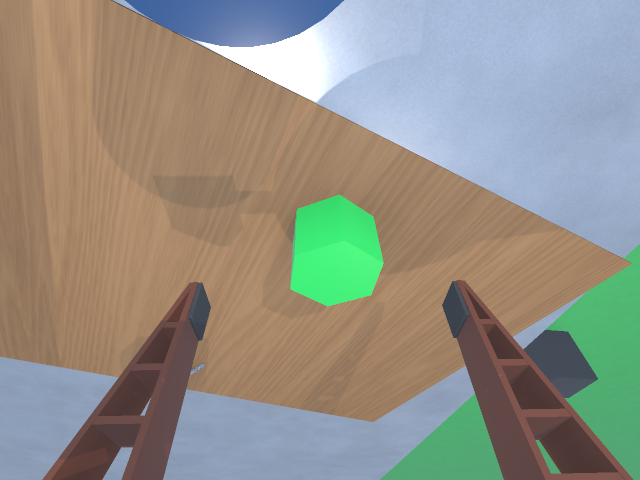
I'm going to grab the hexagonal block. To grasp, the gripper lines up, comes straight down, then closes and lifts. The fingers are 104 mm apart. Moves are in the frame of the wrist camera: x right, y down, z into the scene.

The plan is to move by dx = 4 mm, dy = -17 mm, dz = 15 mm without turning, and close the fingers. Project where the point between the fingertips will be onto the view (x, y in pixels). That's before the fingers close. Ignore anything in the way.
(335, 252)

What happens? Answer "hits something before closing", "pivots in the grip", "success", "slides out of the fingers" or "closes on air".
success
